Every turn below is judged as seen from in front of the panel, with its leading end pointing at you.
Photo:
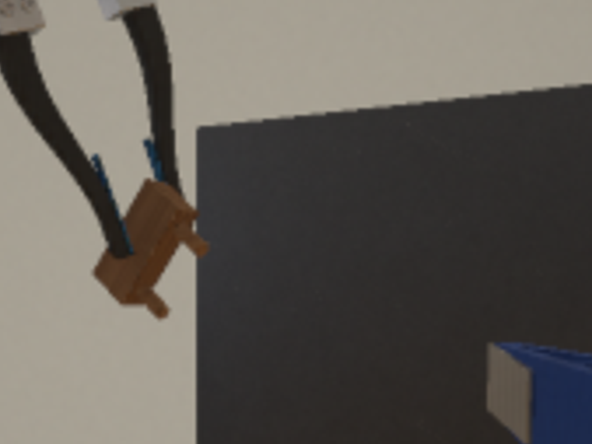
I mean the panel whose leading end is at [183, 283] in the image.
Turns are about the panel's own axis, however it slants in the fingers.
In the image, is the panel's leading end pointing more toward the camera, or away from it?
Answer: toward

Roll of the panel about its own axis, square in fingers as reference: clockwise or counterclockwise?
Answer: clockwise

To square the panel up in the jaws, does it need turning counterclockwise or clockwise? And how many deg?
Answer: counterclockwise, 29.9°
